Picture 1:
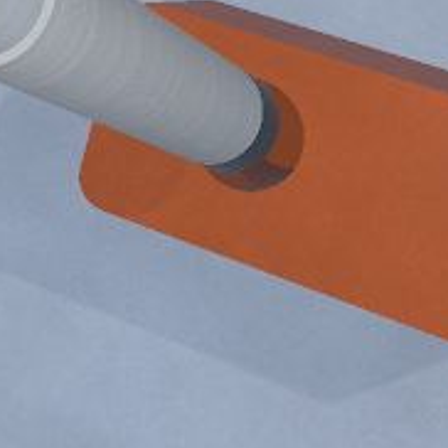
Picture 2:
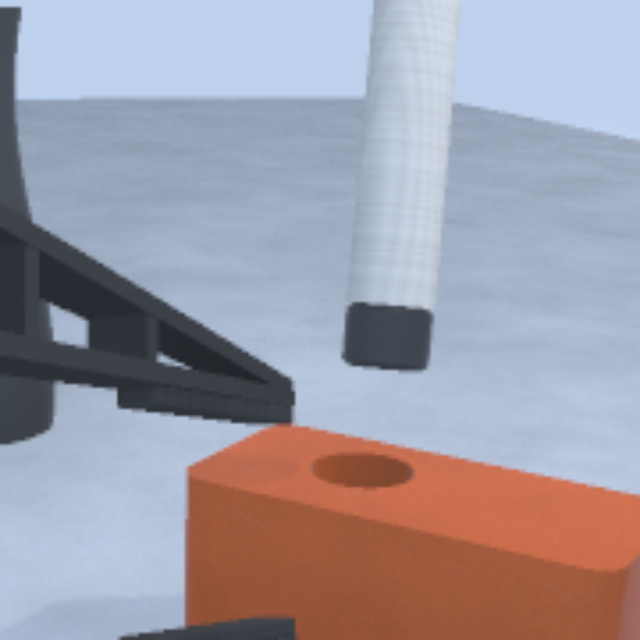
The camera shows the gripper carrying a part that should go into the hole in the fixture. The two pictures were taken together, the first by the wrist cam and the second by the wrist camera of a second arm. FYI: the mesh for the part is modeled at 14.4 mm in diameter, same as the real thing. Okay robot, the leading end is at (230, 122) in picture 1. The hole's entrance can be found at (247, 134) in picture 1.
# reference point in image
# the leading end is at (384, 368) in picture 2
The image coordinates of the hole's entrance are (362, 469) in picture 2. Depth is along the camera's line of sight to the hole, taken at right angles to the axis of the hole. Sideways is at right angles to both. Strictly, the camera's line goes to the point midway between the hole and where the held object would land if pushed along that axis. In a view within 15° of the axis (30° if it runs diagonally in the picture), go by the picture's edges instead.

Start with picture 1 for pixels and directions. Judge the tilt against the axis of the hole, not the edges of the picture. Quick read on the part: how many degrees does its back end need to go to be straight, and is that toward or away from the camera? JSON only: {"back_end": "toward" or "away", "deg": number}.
{"back_end": "away", "deg": 5}

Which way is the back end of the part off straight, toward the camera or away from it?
Toward the camera, by 5°.

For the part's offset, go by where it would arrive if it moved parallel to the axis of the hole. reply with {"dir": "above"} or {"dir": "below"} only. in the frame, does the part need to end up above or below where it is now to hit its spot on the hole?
{"dir": "below"}

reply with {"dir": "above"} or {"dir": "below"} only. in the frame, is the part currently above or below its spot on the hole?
{"dir": "above"}

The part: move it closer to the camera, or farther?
Farther
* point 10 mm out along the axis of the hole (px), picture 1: (229, 141)
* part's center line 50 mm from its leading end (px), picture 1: (111, 59)
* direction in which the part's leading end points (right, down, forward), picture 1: [0.42, 0.24, 0.88]
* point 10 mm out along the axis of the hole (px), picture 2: (365, 412)
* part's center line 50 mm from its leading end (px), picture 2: (411, 67)
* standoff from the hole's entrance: 17 mm
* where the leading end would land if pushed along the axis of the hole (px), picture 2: (379, 464)
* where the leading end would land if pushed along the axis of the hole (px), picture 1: (261, 112)

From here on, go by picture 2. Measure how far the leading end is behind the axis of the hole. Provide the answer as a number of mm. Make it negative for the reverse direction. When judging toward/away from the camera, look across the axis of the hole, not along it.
+3
